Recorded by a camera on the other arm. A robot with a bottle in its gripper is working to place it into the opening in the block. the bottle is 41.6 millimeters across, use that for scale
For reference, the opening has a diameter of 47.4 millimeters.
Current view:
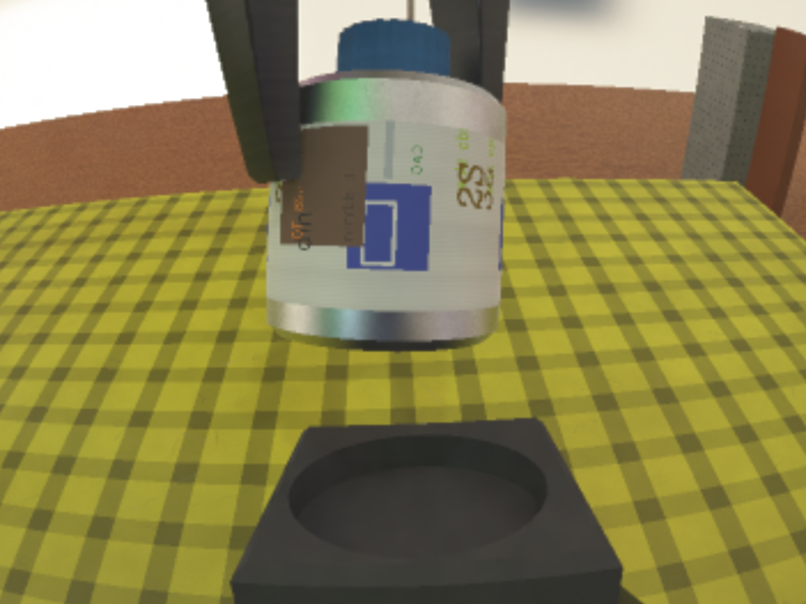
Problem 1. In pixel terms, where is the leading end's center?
(381, 332)
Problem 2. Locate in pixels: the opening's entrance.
(417, 484)
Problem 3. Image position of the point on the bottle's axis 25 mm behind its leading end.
(386, 193)
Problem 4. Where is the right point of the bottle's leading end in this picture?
(484, 335)
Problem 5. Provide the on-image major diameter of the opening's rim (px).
259
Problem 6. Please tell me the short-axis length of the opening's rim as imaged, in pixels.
122
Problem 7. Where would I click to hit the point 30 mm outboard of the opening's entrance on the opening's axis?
(409, 325)
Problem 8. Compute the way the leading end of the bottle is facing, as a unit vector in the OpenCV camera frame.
[-0.04, 1.00, 0.06]
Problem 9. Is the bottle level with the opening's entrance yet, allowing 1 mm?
no
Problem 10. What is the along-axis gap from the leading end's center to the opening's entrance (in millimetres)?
27.5
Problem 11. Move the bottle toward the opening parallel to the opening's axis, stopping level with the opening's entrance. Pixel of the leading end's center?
(390, 470)
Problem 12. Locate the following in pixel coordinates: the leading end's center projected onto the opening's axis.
(410, 339)
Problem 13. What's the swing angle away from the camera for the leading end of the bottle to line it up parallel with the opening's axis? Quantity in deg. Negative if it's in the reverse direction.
4
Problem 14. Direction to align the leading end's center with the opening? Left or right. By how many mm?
4.9 mm right
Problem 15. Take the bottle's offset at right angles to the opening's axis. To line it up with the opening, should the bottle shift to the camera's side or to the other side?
the camera's side
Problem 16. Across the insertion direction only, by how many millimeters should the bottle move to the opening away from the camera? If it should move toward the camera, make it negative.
-6.6 mm
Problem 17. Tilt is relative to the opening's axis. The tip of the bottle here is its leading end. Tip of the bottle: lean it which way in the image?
Right
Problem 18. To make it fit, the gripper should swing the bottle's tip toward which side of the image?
Right
